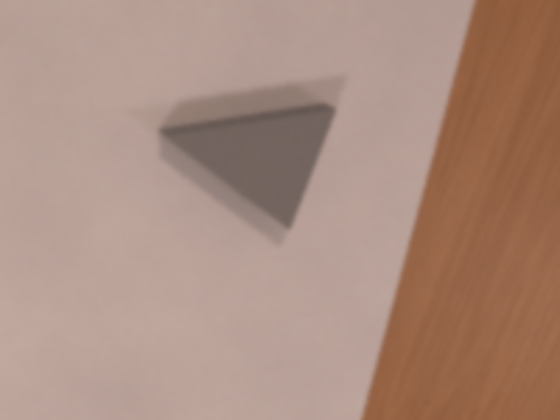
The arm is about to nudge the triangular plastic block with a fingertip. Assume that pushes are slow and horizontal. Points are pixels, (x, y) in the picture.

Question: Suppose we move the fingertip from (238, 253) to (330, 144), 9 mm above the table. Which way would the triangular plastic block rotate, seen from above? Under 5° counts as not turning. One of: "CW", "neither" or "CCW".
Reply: CCW
